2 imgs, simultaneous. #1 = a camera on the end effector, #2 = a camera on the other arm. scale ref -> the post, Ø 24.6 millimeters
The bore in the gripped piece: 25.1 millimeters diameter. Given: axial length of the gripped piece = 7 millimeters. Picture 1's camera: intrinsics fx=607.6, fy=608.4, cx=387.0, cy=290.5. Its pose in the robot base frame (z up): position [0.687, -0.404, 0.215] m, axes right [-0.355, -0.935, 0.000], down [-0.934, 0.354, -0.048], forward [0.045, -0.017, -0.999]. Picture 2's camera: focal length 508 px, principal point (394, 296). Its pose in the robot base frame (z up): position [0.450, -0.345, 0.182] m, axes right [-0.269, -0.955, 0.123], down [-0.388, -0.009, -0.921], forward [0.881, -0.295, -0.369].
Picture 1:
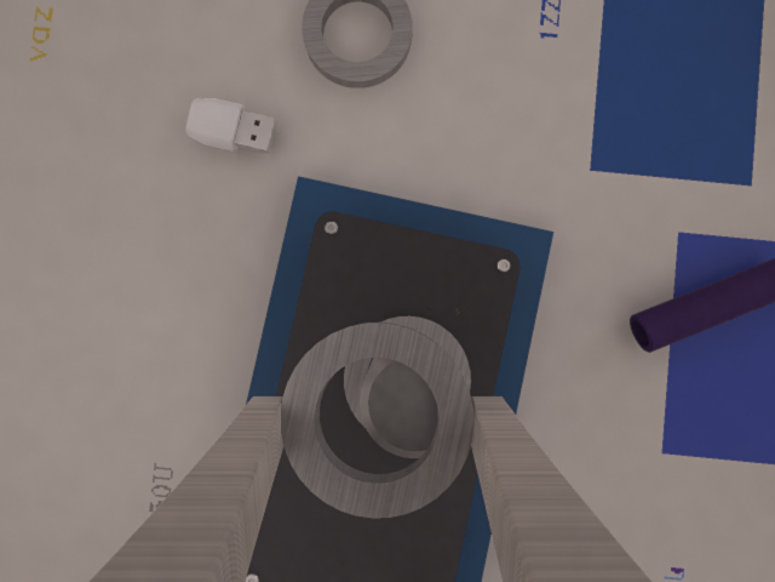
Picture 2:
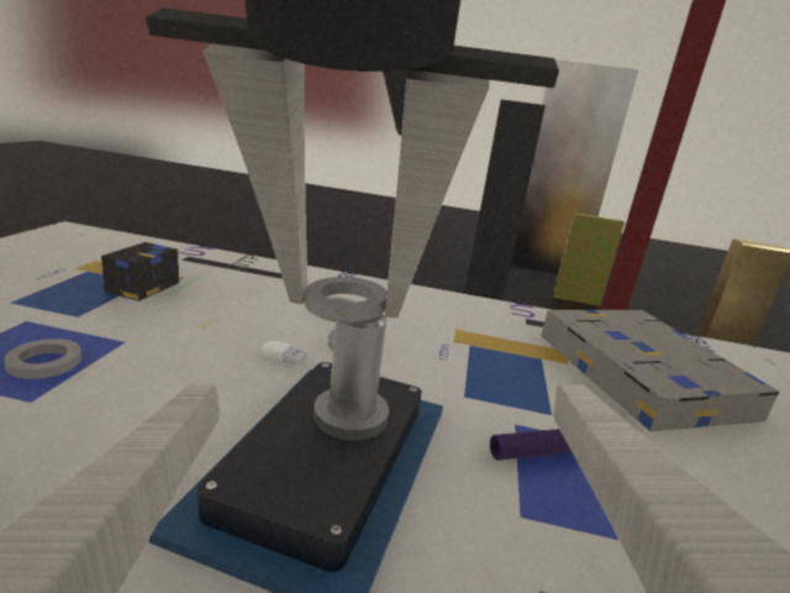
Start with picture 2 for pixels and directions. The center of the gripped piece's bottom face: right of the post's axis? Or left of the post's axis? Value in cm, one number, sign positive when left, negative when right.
0.81
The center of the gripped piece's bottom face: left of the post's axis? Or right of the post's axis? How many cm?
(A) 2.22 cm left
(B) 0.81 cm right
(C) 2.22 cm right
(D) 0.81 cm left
D
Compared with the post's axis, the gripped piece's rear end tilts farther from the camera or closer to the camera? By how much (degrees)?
1° closer
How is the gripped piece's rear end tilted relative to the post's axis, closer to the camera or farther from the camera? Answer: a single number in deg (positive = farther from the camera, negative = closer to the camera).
-1
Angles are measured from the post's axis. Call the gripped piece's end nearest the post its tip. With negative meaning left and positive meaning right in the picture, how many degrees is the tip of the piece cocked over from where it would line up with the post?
3°
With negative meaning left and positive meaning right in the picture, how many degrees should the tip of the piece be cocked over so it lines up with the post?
-3°
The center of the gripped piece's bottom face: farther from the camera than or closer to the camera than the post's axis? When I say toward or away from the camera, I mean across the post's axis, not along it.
Closer
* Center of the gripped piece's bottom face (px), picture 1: (378, 414)
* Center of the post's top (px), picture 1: (415, 403)
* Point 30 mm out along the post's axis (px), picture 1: (423, 427)
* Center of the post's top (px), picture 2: (362, 313)
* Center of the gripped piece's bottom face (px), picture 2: (346, 304)
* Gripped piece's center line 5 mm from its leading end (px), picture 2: (346, 294)
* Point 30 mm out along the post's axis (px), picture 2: (368, 254)
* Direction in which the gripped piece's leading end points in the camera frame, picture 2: [-0.07, 0.92, 0.39]
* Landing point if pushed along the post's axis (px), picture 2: (345, 312)
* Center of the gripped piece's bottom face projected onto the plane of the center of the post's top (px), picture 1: (378, 411)
